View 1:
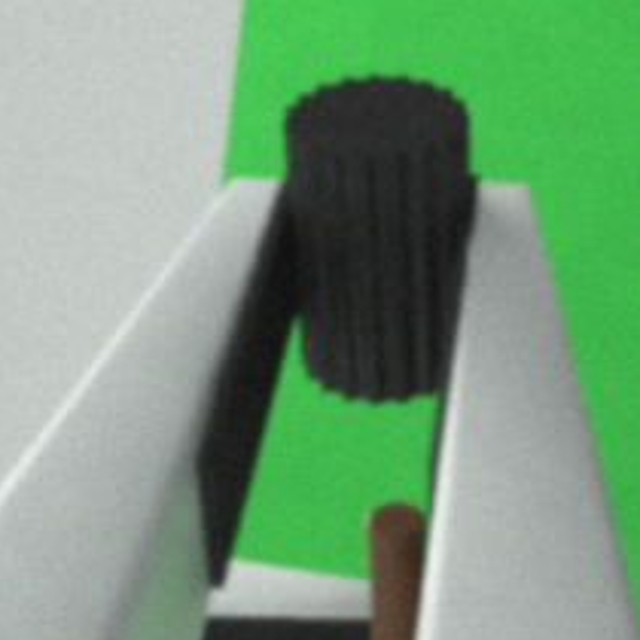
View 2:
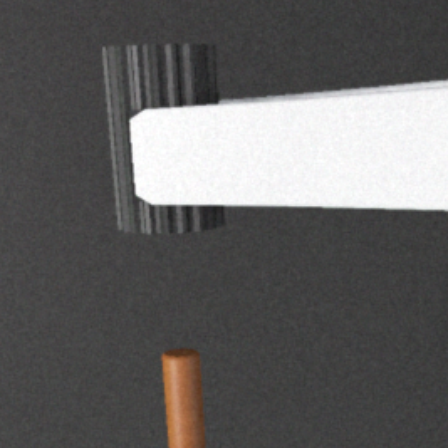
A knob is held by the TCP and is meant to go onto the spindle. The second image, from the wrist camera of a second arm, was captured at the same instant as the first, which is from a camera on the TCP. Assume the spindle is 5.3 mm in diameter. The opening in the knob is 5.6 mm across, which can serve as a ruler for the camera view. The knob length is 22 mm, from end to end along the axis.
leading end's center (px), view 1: (387, 354)
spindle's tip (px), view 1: (395, 518)
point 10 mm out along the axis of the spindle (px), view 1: (391, 427)
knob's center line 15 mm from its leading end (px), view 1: (380, 198)
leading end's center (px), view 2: (171, 226)
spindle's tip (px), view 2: (180, 352)
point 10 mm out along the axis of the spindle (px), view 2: (175, 281)
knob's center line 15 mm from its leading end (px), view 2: (163, 108)
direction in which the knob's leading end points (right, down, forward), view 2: [0.02, 0.93, 0.36]
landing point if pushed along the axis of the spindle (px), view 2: (180, 352)
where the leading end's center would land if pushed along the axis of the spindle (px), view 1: (395, 518)
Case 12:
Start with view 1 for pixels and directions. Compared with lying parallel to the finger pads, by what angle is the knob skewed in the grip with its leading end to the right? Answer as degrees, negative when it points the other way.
0
